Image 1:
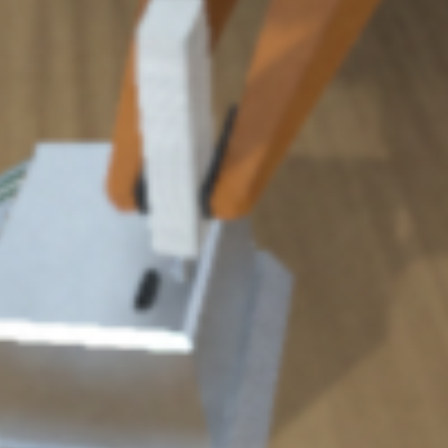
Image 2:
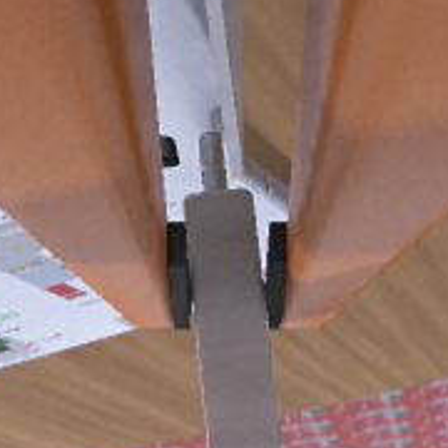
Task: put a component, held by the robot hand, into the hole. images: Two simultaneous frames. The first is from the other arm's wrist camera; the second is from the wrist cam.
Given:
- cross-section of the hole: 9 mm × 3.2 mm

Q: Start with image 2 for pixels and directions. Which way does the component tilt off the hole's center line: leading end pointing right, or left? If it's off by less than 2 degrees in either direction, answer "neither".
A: Left
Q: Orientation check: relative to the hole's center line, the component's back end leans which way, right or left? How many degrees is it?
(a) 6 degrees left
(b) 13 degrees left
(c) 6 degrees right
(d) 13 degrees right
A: c
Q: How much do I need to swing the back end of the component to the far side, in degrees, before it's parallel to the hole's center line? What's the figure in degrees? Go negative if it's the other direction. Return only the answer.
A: -1
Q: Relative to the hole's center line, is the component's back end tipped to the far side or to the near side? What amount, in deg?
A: Far side, 1 degree
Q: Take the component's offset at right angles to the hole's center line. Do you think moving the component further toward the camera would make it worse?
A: Yes
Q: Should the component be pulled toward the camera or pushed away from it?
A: pushed
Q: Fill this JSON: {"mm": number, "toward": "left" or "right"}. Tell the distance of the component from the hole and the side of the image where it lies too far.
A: {"mm": 5.1, "toward": "right"}
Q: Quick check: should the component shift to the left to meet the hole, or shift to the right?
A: It should shift to the left.
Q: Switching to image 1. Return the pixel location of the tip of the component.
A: (186, 263)
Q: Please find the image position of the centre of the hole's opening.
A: (147, 290)
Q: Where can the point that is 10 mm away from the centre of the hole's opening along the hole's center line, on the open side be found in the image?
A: (136, 243)
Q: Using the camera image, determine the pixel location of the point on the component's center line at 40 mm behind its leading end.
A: (173, 55)
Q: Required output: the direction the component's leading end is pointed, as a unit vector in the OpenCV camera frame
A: [0.10, 0.76, 0.65]
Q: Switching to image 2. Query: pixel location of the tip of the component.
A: (210, 146)
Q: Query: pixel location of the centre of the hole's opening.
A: (163, 151)
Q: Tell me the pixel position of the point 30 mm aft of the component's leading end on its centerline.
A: (241, 417)
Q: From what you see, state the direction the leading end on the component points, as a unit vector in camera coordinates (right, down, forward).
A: [-0.11, -0.98, 0.18]
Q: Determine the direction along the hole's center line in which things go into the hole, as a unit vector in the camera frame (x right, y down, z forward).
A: [0.00, -0.98, 0.19]
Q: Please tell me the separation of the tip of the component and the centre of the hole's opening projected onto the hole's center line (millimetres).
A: 1.5 mm
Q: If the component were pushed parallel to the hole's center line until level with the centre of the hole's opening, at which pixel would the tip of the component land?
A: (210, 133)
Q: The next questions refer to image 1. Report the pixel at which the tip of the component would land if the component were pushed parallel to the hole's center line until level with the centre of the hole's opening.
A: (188, 270)
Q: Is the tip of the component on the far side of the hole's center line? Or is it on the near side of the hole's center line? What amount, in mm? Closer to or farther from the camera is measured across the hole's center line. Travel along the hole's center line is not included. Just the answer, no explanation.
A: Far side, 2.2 mm
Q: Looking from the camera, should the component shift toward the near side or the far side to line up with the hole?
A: Near side
